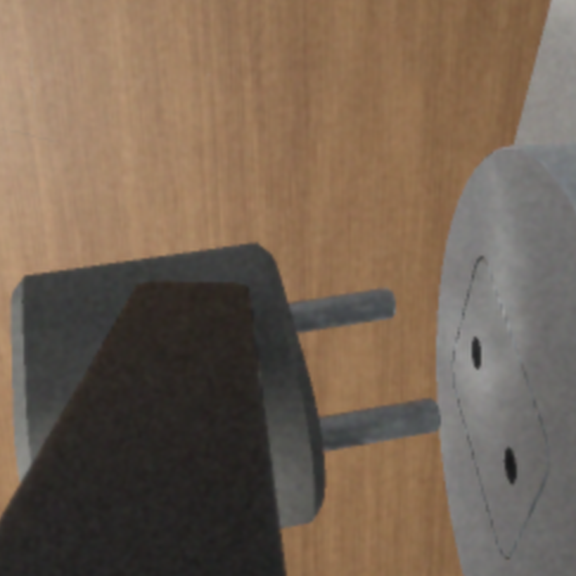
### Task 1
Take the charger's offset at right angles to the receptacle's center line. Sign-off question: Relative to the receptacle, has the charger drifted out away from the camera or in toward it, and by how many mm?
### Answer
In toward the camera, 6.2 mm
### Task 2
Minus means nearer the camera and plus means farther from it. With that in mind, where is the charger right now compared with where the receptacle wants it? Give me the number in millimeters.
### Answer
-6.2 mm
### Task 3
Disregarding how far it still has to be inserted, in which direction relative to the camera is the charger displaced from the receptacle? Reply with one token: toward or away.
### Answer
toward
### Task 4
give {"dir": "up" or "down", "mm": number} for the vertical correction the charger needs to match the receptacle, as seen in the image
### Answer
{"dir": "down", "mm": 7.6}
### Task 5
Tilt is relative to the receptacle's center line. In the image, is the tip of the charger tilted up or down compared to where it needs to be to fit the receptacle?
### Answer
up
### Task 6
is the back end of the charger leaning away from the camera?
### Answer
no
